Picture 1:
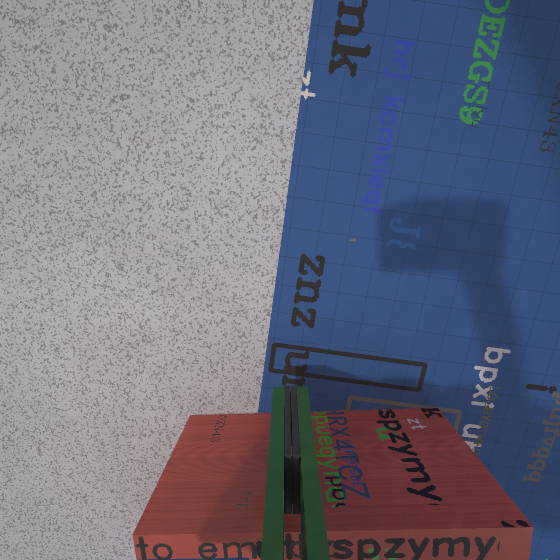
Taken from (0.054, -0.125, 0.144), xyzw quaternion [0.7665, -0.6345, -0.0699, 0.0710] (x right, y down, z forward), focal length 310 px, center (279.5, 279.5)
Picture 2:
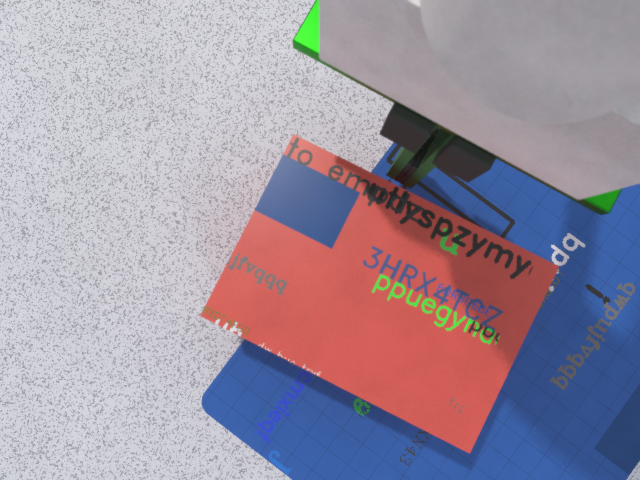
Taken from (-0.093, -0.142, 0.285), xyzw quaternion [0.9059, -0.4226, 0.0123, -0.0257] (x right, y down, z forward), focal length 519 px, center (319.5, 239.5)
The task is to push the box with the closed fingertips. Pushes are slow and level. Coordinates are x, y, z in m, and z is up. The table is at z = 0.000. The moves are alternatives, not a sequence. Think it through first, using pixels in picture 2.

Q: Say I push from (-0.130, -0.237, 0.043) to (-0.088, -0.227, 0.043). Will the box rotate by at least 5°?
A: Center of mass: (372, 288)
Path: (426, 467) to (468, 380)
Looking along the push, its line passes 0.057 m right of the center of mass.
Pushing on the right turns it counterclockwise.
Answer: Yes

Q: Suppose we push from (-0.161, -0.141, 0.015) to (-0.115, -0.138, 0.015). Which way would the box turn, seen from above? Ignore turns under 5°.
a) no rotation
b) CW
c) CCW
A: Center of mass: (372, 288)
Path: (231, 370) to (285, 297)
Looking along the push, its line passes 0.032 m left of the center of mass.
Pushing on the left turns it clockwise.
Answer: b

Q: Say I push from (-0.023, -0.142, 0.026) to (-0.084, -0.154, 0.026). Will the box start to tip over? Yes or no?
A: Center of mass: (372, 288)
Path: (407, 164) to (349, 271)
The push is 0.026 m up, and the edge of the base is 0.045 m past the center of mass.
Tipping takes table friction over about 1.7, and most tables have less.
Answer: No

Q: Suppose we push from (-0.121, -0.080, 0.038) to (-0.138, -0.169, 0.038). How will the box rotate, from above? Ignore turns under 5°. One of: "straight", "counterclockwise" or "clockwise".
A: Center of mass: (372, 288)
Path: (181, 232) to (302, 380)
Looking along the push, its line passes 0.053 m right of the center of mass.
Pushing on the right turns it counterclockwise.
Answer: counterclockwise

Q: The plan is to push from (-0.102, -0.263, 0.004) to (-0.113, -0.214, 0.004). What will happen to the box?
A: Center of mass: (372, 288)
Path: (483, 429) to (398, 386)
Looking along the push, its line passes 0.040 m left of the center of mass.
Pushing on the left turns it clockwise.
Answer: It slides, and turns clockwise by about 10° (seen from above).
